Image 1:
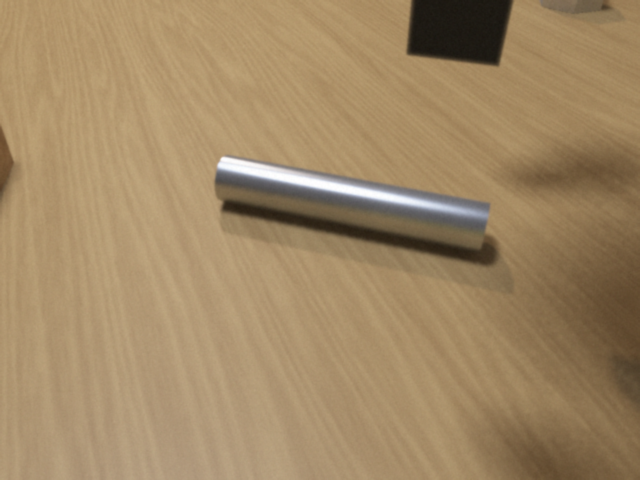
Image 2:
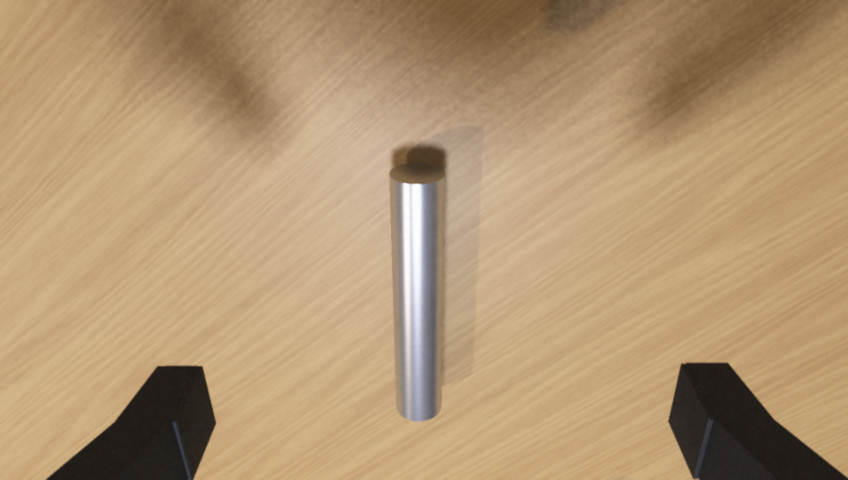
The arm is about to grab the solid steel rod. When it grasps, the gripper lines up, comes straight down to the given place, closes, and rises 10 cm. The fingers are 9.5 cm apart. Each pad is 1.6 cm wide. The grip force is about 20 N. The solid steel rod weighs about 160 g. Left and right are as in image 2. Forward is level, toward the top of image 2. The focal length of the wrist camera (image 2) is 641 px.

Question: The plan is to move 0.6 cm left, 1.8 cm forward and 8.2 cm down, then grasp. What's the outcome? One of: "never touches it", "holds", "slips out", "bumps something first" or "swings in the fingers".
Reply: holds

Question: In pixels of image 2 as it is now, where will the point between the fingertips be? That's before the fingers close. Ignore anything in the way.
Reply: (417, 161)

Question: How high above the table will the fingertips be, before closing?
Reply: 0.5 cm

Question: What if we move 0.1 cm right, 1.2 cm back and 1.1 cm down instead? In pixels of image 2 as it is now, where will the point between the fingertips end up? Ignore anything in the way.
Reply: (443, 398)

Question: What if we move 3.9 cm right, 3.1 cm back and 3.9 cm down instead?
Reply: (576, 381)
